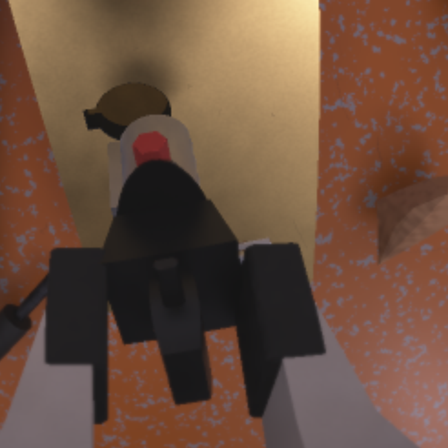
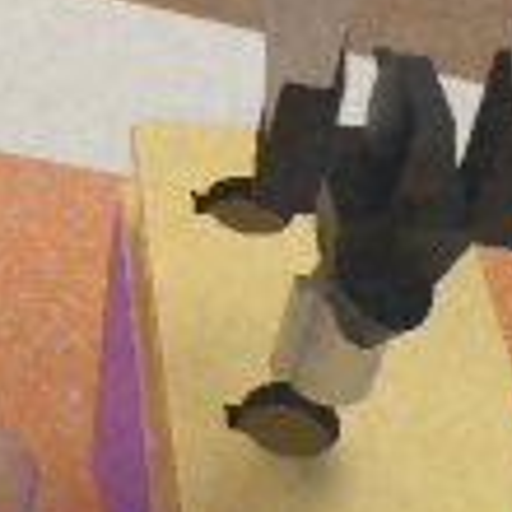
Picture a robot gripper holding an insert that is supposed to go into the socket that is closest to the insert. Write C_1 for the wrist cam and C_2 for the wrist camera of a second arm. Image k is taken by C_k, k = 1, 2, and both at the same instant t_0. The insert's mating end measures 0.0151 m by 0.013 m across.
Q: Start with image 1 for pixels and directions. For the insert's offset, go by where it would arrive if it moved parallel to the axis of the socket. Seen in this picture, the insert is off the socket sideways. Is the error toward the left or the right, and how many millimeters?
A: Toward the right, 4 mm
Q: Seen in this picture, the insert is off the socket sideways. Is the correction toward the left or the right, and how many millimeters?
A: Toward the left, 4 mm
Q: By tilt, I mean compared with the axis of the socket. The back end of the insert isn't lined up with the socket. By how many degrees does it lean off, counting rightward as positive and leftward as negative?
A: +2°
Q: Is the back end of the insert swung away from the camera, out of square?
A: No
